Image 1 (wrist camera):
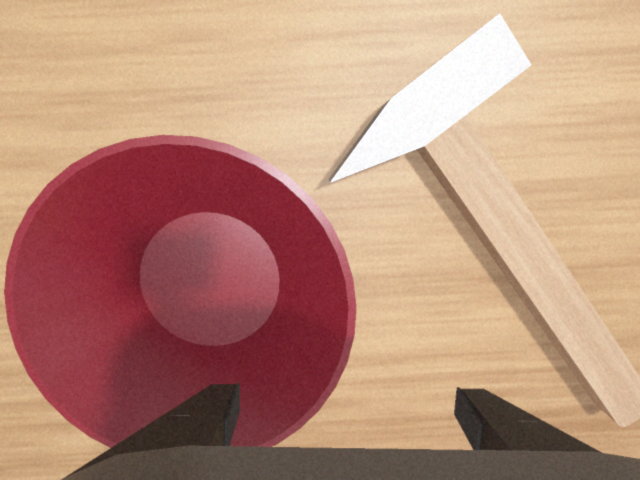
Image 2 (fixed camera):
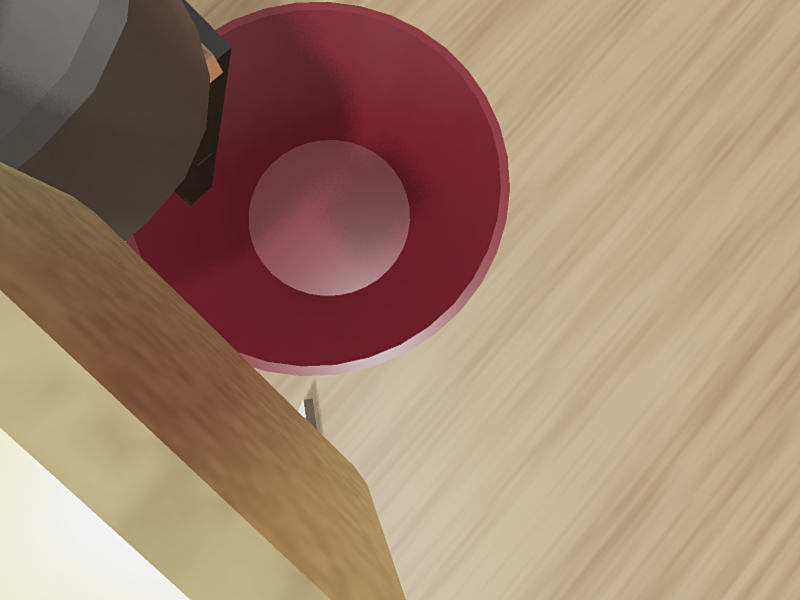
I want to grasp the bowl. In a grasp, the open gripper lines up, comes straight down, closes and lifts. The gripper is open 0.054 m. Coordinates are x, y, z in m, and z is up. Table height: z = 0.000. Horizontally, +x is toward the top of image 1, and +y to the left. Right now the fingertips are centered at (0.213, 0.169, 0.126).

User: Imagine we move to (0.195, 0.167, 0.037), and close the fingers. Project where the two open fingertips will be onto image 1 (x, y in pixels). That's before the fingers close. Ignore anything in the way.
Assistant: (280, 322) and (395, 324)

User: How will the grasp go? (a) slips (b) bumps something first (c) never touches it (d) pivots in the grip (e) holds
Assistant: d

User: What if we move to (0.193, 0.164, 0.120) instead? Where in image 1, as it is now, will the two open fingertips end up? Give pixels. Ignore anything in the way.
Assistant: (266, 449) and (462, 452)

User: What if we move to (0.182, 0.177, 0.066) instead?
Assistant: (249, 382) and (381, 384)

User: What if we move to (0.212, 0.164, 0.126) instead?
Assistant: (262, 399) and (476, 402)

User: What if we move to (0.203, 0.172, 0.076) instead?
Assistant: (256, 345) and (400, 348)

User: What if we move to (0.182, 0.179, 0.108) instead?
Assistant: (223, 454) and (398, 456)

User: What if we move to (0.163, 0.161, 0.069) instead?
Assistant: (288, 426) and (419, 429)
